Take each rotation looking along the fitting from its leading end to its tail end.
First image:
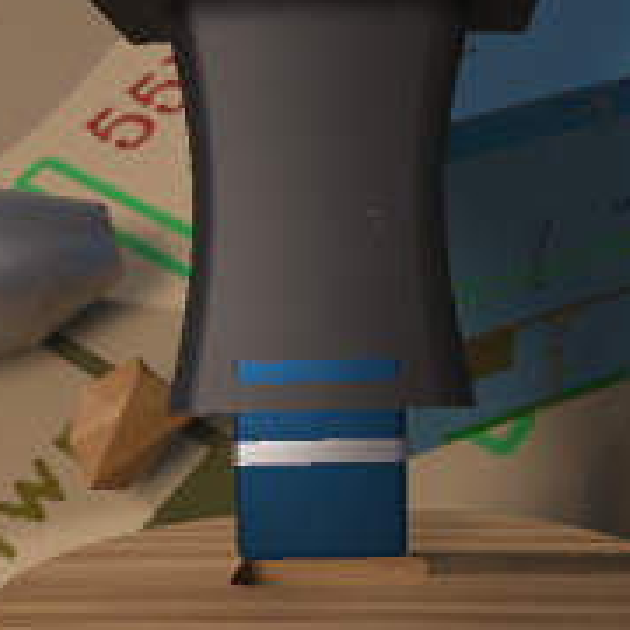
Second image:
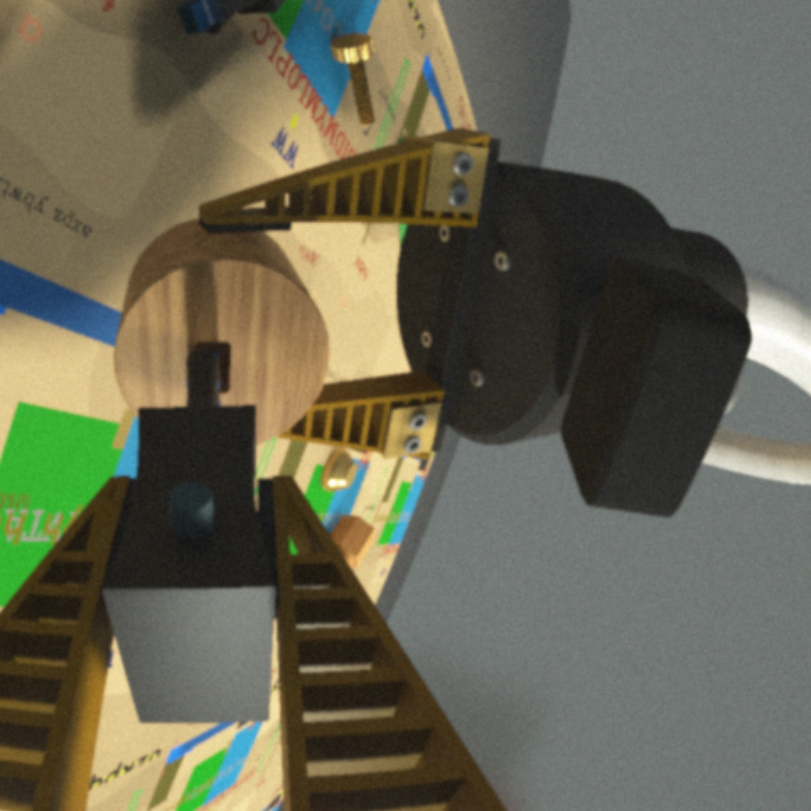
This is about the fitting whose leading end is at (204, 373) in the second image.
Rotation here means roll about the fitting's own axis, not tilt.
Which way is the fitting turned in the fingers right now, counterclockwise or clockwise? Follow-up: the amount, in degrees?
0.4° counterclockwise
